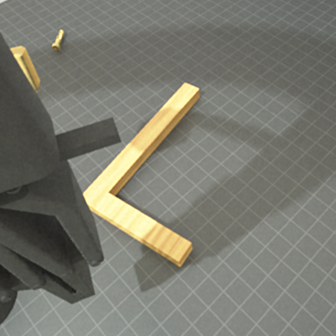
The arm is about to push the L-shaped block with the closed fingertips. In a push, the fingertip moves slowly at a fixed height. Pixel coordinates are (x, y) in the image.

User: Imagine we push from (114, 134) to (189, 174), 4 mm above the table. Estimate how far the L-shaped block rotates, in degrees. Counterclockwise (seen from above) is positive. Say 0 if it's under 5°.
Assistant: -39
